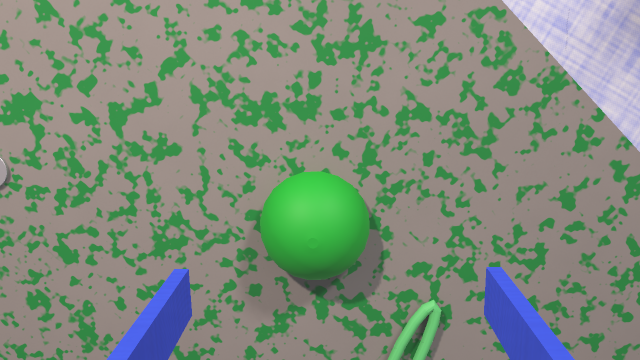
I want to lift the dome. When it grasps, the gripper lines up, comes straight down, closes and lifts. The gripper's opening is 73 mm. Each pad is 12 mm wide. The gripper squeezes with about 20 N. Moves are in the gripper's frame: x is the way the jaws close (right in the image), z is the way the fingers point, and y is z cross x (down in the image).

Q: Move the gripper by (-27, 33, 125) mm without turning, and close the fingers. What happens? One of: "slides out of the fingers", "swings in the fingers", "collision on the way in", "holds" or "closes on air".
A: slides out of the fingers

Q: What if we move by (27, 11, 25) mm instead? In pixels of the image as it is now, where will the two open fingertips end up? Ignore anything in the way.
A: (305, 288) and (552, 287)

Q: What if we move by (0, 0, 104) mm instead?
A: (252, 190) and (419, 188)
